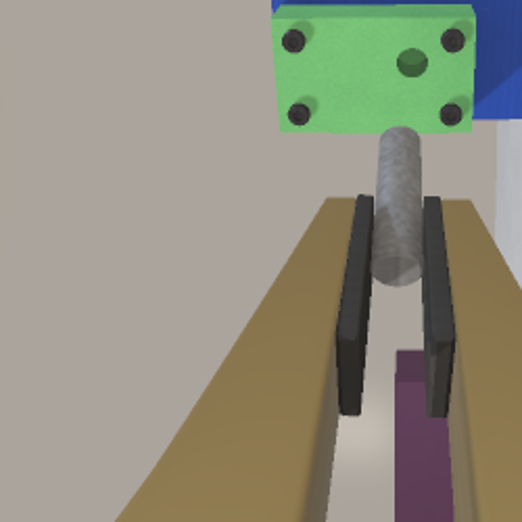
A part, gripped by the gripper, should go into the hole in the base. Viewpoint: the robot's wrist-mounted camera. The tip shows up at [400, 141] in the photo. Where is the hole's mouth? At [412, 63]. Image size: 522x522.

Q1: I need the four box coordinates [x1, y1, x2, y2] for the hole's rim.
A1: [396, 48, 428, 77]
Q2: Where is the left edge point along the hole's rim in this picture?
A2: [396, 63]
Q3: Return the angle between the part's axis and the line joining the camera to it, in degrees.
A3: 37
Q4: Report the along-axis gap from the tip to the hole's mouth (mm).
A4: 41.7
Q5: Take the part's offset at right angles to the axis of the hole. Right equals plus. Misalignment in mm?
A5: -2.7 mm
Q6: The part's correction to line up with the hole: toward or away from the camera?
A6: Away
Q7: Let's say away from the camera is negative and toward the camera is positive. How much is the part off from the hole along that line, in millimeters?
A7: +1.2 mm
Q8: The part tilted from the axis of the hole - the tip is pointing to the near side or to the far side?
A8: Near side
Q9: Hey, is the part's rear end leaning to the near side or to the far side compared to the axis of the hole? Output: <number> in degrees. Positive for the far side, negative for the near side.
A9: 9
